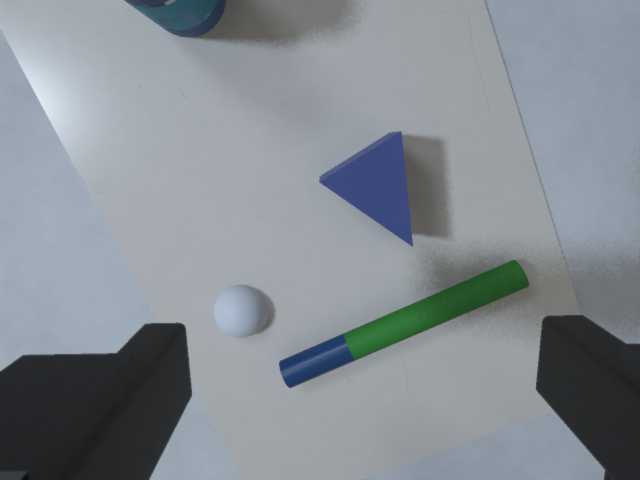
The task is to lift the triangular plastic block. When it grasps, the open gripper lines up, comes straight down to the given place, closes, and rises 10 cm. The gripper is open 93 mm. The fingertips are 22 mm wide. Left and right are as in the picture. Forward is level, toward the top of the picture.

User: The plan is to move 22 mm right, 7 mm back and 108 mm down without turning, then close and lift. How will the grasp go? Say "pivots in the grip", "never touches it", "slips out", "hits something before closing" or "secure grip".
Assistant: never touches it

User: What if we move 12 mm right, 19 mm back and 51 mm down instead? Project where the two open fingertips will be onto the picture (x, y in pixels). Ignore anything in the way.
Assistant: (263, 340) and (500, 335)

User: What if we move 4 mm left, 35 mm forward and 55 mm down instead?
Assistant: (217, 202) and (466, 197)
